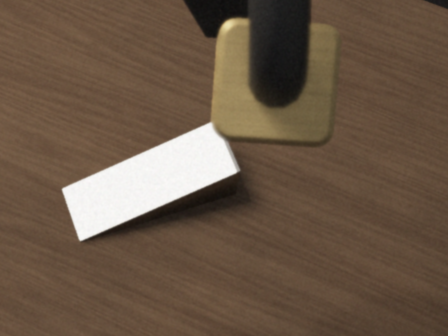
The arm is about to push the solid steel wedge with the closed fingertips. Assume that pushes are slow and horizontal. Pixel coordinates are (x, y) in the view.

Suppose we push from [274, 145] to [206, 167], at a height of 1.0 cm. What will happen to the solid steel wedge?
It slides along with almost no turn.
